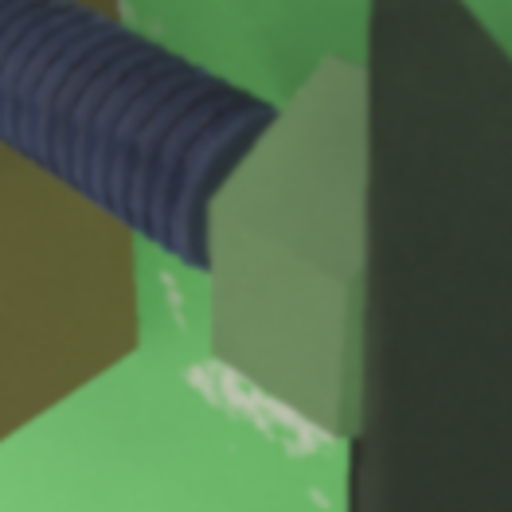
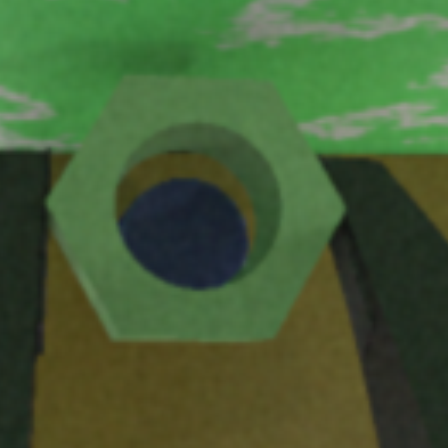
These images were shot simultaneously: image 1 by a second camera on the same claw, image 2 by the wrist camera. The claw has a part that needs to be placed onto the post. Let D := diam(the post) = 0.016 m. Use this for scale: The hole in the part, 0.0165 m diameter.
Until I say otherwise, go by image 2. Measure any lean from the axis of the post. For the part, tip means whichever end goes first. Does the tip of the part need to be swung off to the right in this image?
No.
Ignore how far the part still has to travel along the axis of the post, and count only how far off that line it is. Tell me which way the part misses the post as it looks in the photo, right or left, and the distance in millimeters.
Left, 1.8 millimeters
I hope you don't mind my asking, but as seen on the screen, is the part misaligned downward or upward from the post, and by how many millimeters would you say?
Upward, 1.0 mm
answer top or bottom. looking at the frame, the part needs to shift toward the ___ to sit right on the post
bottom
